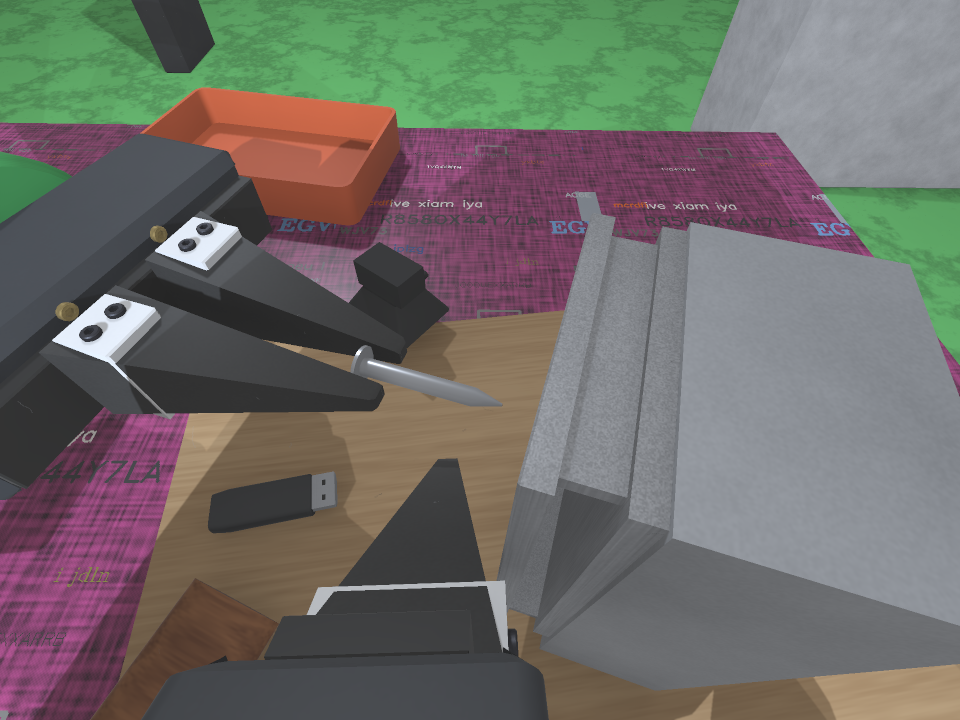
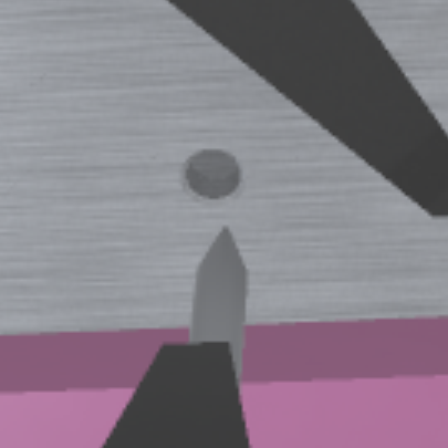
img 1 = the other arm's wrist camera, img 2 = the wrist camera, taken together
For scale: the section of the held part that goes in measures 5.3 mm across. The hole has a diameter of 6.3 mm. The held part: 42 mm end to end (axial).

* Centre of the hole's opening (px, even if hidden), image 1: (540, 411)
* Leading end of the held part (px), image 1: (502, 405)
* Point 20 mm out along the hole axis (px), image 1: (467, 391)
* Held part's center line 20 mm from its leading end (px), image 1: (432, 385)
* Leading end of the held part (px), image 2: (225, 230)
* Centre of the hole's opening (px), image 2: (213, 177)
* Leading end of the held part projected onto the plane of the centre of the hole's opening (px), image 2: (230, 177)
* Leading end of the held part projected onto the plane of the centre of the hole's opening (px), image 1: (540, 415)

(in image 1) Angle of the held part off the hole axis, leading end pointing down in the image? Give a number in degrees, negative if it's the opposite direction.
0.4

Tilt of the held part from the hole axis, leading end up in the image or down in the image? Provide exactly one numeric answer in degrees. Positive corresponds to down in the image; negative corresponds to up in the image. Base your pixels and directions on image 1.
0.4

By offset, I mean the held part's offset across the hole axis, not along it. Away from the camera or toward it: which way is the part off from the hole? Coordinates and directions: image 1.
away
